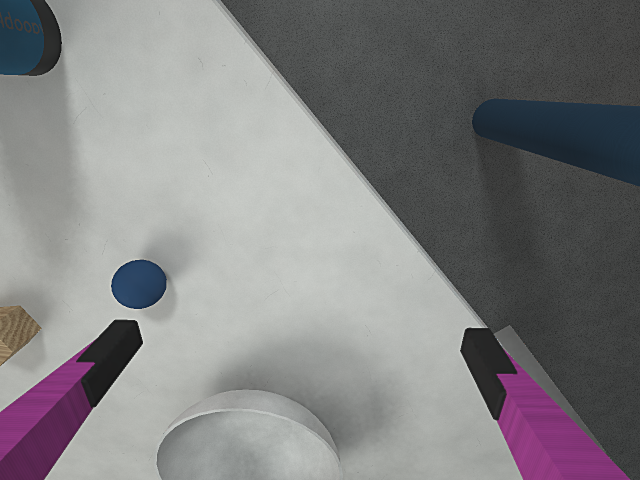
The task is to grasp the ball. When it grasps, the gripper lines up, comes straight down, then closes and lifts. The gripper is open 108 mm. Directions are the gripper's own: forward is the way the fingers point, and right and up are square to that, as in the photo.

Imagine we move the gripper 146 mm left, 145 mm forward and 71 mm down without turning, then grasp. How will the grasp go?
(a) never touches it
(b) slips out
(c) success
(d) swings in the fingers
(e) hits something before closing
c

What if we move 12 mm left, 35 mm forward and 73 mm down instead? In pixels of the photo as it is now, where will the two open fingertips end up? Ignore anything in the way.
[184, 397] and [390, 403]

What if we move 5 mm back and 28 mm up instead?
[111, 266] and [485, 272]

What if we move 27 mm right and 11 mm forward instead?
[230, 313] and [528, 320]

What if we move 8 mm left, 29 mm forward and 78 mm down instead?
[188, 414] and [399, 421]

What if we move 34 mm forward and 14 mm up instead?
[176, 250] and [438, 254]

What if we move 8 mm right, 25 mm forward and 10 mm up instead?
[188, 270] and [465, 275]

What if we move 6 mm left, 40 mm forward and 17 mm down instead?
[181, 303] and [411, 308]
